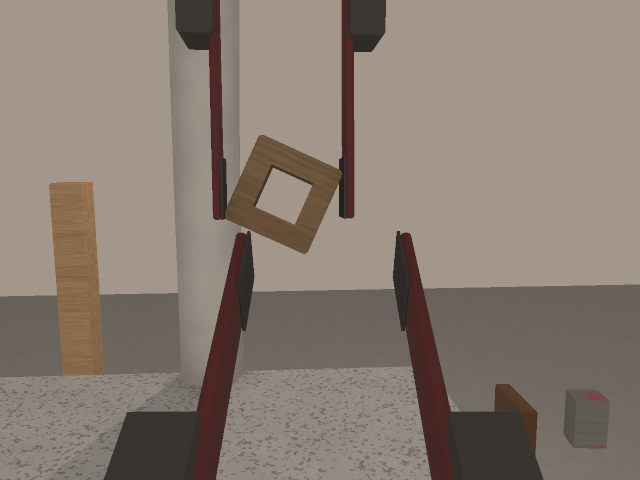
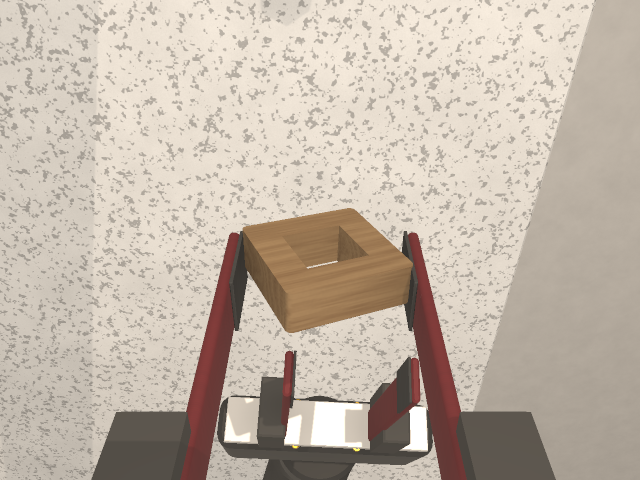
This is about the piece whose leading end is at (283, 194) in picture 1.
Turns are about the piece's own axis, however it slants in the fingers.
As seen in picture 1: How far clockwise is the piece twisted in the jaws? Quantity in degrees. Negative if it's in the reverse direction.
+25
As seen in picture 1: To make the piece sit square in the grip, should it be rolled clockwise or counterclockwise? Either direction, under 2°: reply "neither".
counterclockwise
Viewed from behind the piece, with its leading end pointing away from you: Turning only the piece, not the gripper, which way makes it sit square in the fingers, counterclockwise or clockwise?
clockwise
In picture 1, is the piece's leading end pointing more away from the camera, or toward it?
toward
